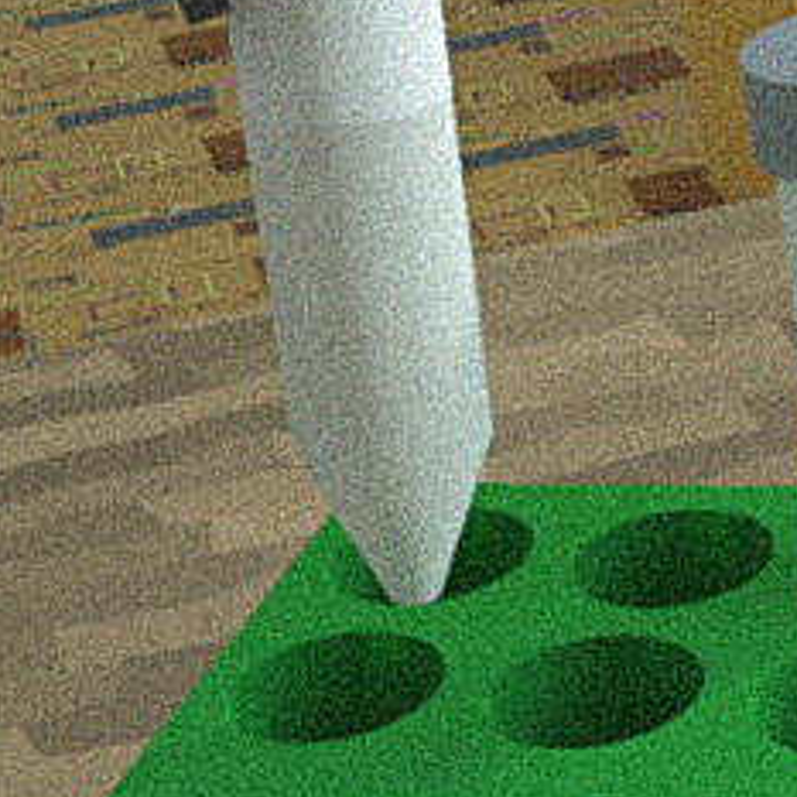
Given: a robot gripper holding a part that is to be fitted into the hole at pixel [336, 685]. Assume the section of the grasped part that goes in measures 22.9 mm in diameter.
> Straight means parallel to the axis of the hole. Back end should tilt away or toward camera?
toward
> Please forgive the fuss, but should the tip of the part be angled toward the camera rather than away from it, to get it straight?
No
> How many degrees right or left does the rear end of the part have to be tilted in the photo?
4° left.
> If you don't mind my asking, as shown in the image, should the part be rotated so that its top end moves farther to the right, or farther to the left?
Its top end should move 4° farther to the left.
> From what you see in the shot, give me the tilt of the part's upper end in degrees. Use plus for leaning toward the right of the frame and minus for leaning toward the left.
4°
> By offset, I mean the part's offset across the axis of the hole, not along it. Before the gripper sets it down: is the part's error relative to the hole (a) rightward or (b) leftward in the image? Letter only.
a
